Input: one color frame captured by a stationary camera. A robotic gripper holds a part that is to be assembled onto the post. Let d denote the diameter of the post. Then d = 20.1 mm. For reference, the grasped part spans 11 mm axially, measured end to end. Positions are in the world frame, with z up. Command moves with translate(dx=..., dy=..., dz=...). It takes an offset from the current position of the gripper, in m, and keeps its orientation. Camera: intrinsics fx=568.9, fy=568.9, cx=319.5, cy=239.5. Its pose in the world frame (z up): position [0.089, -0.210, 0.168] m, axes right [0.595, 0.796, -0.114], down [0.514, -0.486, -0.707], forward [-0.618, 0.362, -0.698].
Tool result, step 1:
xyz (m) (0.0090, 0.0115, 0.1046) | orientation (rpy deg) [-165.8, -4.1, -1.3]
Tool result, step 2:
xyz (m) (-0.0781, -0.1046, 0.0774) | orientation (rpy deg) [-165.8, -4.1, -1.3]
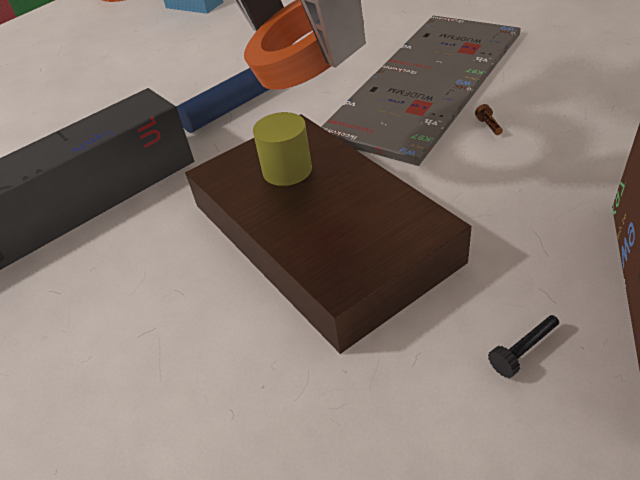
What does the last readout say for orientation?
[-165.8, -4.1, -1.3]
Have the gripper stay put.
translate(dx=0.0000, dy=0.0000, dz=0.0000)
